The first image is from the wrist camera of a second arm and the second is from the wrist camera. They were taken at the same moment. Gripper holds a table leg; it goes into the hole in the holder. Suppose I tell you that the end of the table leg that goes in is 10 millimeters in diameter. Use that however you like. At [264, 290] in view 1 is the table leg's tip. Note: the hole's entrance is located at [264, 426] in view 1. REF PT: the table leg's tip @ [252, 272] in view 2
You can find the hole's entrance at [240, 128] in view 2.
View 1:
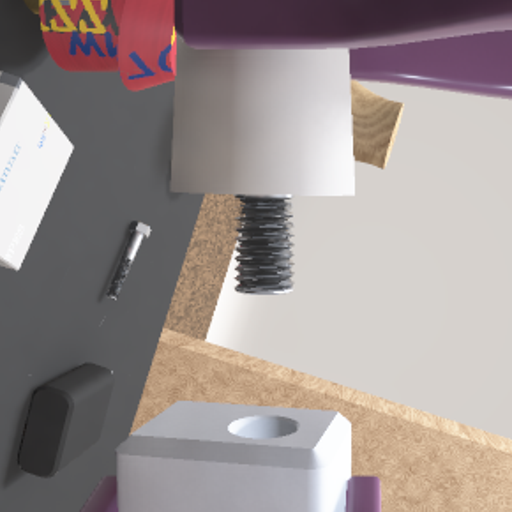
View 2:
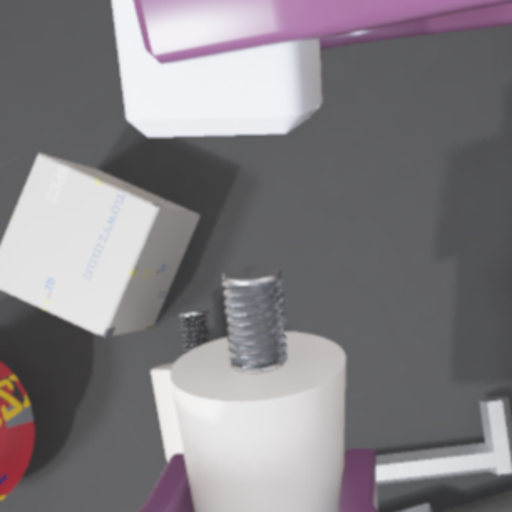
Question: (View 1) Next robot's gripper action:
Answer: It's lined up and straight, so slide it straight in.
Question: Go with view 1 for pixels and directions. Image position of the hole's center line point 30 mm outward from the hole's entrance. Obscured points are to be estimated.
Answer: [264, 249]
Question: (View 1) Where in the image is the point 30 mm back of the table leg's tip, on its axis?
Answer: [264, 103]
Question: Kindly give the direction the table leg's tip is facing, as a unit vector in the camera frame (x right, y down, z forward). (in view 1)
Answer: [-0.02, 0.99, 0.16]
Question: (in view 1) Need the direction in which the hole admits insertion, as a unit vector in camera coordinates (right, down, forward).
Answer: [-0.02, 0.99, 0.16]
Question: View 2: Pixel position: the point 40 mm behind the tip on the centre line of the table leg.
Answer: [269, 487]
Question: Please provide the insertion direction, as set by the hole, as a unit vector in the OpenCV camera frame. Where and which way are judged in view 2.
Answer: [-0.03, -0.96, -0.27]
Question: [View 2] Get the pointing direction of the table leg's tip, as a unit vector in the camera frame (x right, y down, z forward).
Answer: [-0.03, -0.96, -0.27]
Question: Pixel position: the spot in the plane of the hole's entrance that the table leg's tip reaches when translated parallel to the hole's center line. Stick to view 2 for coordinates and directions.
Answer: [240, 128]
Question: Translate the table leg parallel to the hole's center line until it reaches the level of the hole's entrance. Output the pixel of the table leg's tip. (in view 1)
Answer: [264, 426]
